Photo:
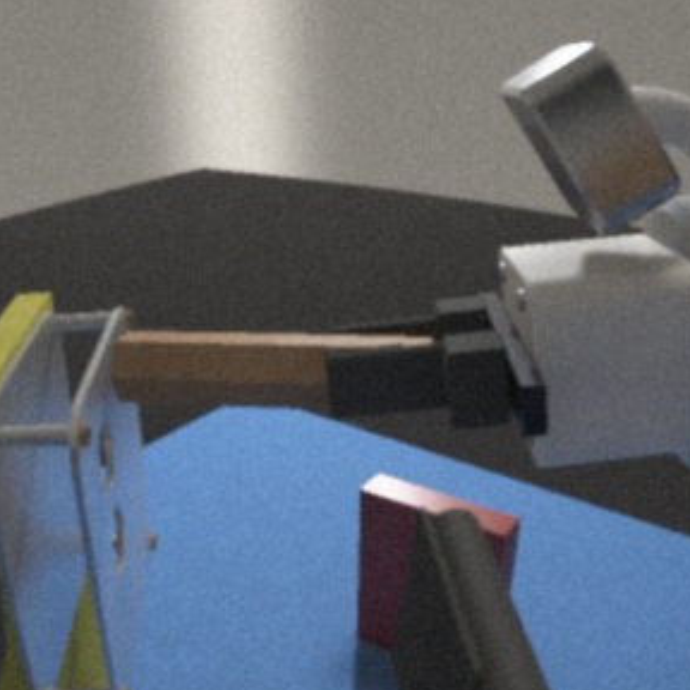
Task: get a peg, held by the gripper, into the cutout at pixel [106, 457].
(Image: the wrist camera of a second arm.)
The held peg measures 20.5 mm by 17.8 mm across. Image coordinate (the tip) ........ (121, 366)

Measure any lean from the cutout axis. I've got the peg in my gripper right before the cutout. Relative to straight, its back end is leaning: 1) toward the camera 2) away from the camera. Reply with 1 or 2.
1
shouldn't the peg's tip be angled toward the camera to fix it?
yes
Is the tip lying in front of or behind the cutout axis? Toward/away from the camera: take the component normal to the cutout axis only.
Behind
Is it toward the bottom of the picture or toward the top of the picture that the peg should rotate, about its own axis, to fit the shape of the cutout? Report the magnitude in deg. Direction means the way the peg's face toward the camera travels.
6° down
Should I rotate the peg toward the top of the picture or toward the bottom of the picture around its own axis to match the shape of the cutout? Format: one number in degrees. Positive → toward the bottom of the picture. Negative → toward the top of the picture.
6
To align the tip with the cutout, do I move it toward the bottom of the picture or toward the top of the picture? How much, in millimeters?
24.4 mm down
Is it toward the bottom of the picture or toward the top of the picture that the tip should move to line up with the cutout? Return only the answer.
Down
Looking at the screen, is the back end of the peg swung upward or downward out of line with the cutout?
downward
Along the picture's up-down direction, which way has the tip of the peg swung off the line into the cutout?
Upward
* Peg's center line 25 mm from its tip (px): (207, 369)
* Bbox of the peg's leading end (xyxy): [110, 335, 132, 398]
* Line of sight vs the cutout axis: 79°
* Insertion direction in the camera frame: [-1.00, 0.04, 0.05]
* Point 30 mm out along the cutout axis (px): (220, 453)
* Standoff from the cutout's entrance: 2.1 mm
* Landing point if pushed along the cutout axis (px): (114, 367)
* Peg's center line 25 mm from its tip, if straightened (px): (209, 362)
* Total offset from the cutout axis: 29.9 mm
